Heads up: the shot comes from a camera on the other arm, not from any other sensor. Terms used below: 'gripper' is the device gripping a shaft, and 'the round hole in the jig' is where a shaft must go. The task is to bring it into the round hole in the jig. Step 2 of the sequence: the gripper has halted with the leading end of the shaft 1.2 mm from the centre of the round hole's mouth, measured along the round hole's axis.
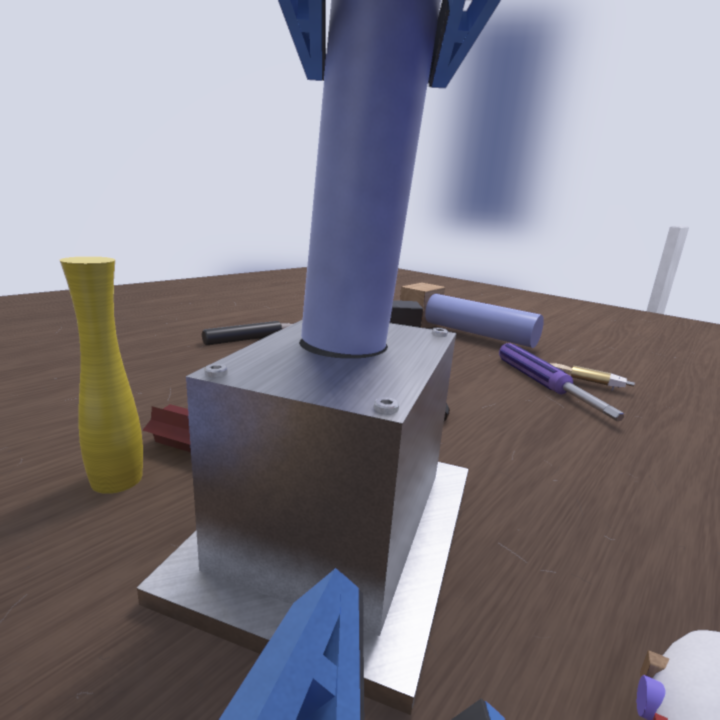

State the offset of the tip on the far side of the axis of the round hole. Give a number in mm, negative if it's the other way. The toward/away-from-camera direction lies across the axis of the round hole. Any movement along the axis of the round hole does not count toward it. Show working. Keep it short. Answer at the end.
Tip at (343, 338), round hole at (343, 343)
Gap along the axis ≈ 1.2 mm
Pushed straight in, it lands at (343, 342)
Its miss has a component of 1.7 px to the far side
Scale that way ≈ 0.87 px/mm
Offset = 1.7 / 0.87 = 2.0 mm
So: 2.0
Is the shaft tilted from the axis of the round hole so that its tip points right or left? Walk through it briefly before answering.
Tip at (343, 338)
50 mm back along its center line: (362, 185)
If it were straight, that would be at (352, 184)
The difference has a component of 10.7 px right
At about 3.25 px/mm, that's 10.7 / 3.25 = 3.3 mm
Its top leans asin(3.3 / 50) = 4° that way, so its tip points left
So: Left
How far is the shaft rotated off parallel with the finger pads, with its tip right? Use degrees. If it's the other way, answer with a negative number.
-5
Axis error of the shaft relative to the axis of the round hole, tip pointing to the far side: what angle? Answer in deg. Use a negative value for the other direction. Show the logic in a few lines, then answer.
If it were straight, the shaft would be seen about 73° from end-on
It's seen about 71° from end-on
Its top leans 73 - 71 = 2° to the near side, so its tip points to the far side
So: 2
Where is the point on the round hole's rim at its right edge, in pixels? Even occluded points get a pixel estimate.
(387, 346)
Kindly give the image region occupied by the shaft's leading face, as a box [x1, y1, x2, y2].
[301, 325, 385, 354]
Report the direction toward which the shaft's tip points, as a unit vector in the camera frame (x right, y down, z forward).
[-0.13, 0.93, 0.36]
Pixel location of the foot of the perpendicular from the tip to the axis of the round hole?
(343, 340)
